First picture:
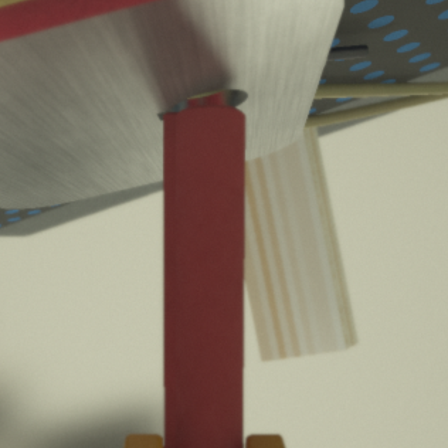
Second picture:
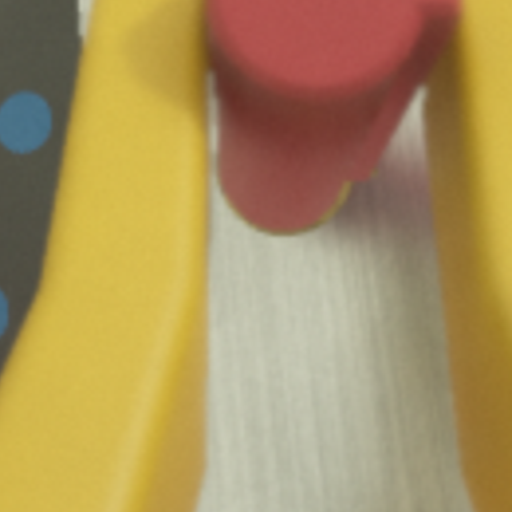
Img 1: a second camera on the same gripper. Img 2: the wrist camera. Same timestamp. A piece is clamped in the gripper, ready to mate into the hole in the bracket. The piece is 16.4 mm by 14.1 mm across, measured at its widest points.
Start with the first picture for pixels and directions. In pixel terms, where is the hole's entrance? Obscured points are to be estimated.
x=208, y=105
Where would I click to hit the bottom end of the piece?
x=210, y=113
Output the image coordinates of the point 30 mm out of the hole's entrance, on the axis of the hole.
x=238, y=252
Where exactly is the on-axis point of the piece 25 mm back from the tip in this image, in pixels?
x=209, y=240
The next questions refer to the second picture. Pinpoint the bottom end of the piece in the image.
x=281, y=165
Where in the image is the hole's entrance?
x=284, y=161
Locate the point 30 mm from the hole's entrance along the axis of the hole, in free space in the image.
x=229, y=131
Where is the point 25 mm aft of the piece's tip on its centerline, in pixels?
x=287, y=134
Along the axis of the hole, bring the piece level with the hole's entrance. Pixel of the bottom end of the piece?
x=284, y=167
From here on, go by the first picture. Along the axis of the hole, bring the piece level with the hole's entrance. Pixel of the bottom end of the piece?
x=208, y=104
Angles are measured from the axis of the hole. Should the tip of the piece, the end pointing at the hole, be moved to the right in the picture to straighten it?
No
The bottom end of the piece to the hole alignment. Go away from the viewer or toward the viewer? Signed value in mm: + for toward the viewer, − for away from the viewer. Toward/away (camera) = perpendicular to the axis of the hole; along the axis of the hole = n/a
-0.6
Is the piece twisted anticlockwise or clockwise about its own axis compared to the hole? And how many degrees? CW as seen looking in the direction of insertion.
7° clockwise
